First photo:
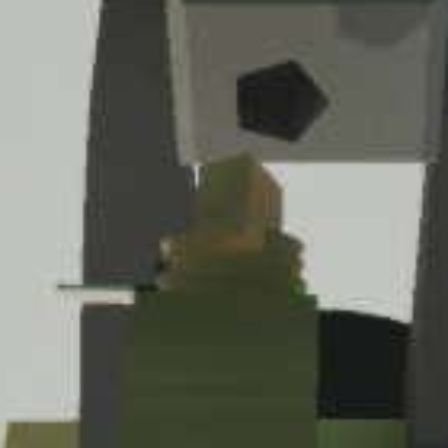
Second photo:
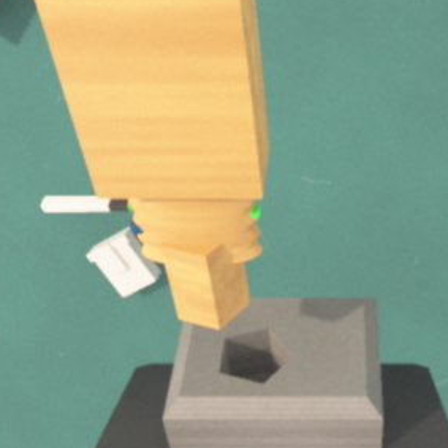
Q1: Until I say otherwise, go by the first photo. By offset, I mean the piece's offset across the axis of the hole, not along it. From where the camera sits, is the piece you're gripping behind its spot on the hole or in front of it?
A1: Behind
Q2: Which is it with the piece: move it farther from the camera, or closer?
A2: Move it closer to the camera, 2.1 mm.
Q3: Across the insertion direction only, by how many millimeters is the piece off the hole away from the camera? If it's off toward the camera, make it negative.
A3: +2.1 mm
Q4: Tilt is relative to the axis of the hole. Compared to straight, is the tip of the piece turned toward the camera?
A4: Yes
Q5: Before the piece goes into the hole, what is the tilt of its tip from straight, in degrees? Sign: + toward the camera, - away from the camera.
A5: +2.7°
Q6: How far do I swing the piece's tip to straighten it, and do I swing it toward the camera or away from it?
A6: 2.7°, away from the camera
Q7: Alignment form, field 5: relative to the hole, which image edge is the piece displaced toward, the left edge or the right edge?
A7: Left edge
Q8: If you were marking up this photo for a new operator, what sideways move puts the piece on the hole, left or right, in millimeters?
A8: Right, 3.7 mm
